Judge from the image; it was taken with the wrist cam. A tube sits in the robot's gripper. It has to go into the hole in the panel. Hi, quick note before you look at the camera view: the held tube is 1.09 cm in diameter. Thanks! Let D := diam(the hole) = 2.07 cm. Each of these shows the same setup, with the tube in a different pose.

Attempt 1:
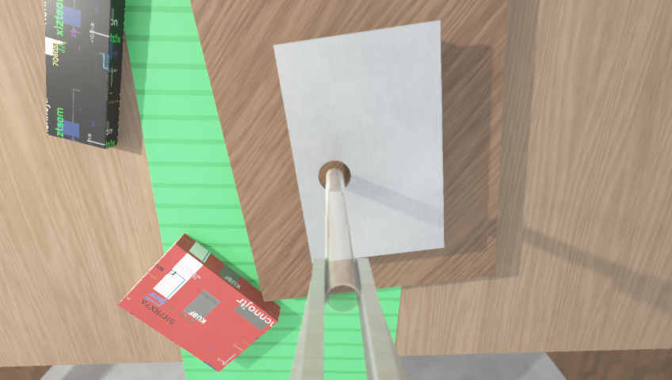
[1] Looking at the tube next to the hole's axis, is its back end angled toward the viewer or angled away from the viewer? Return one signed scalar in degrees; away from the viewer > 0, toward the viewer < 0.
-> 0.0

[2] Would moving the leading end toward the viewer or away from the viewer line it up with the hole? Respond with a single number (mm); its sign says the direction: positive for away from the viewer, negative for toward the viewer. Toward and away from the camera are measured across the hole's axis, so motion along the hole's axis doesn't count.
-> 0.0
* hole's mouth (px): [334, 176]
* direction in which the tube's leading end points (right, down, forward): [0.00, -0.35, 0.94]

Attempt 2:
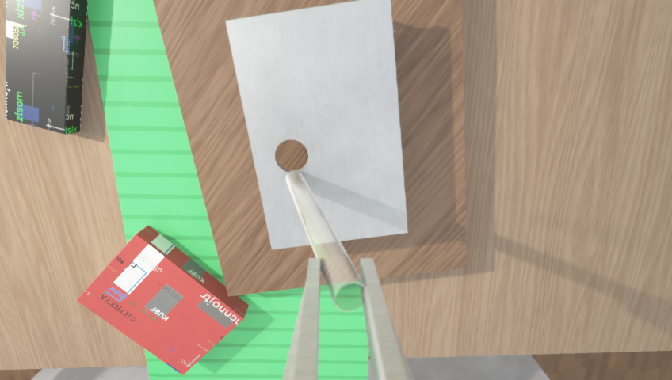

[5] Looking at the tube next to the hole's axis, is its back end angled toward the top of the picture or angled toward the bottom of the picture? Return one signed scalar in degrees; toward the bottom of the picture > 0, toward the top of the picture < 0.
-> +3.4

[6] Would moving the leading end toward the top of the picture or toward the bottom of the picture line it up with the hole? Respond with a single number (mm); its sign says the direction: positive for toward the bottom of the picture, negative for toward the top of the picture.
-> -13.6
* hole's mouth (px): [291, 156]
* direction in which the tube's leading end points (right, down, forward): [-0.23, -0.33, 0.91]

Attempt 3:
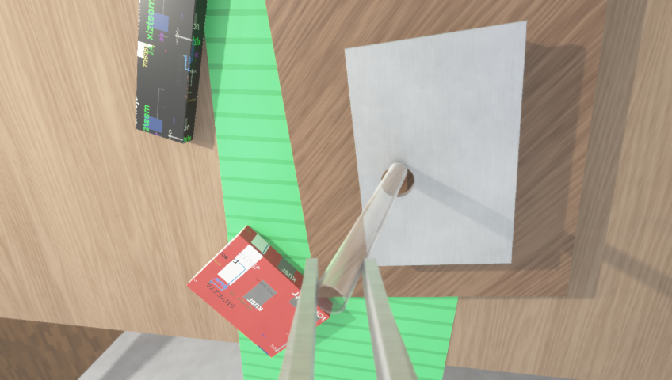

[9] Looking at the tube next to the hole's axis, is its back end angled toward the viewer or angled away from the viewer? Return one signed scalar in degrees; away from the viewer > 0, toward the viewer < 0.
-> 0.0

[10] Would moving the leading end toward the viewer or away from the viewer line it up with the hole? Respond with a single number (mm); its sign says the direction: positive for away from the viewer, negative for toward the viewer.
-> +7.7
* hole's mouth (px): [397, 181]
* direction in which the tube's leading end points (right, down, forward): [0.36, -0.38, 0.86]

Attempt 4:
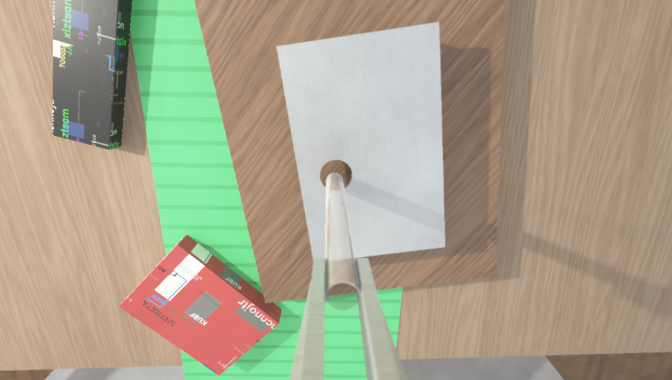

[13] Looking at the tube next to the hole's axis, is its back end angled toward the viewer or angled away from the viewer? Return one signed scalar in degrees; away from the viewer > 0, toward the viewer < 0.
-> -0.1

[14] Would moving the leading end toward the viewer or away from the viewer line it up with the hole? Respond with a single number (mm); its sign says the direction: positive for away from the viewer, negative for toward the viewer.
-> -2.6
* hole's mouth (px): [336, 175]
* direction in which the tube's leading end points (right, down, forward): [0.00, -0.32, 0.95]

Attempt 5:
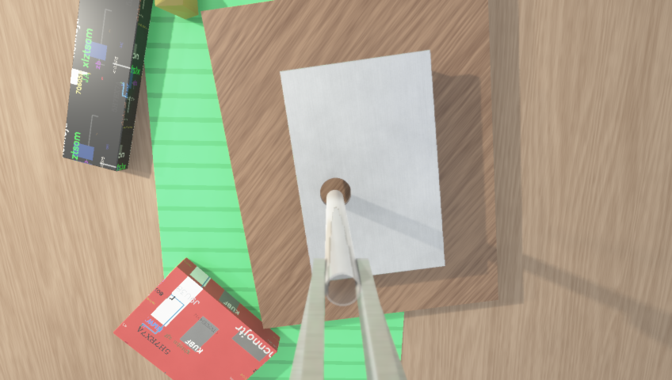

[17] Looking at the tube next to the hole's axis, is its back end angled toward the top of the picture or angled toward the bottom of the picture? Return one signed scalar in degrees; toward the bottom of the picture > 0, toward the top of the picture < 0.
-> +0.1

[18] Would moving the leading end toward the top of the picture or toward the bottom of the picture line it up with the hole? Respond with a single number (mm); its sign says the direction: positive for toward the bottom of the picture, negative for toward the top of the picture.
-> -2.1
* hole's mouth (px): [335, 193]
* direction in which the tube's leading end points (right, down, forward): [0.00, -0.21, 0.98]
